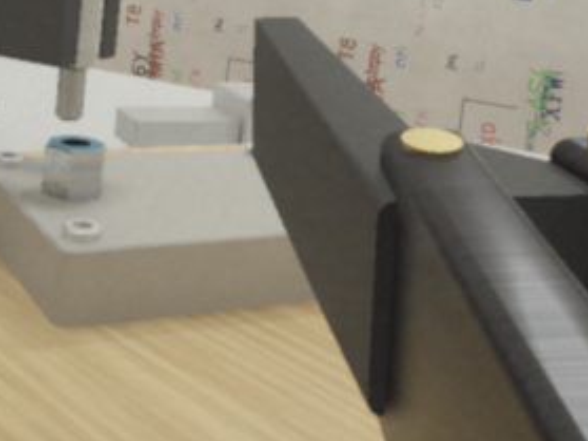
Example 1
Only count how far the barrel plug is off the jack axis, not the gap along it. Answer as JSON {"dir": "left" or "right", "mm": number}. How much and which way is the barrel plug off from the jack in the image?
{"dir": "left", "mm": 1.9}

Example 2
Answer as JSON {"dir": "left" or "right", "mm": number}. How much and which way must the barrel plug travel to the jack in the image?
{"dir": "right", "mm": 1.9}

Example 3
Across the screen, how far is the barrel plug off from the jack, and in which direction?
1.9 mm to the left
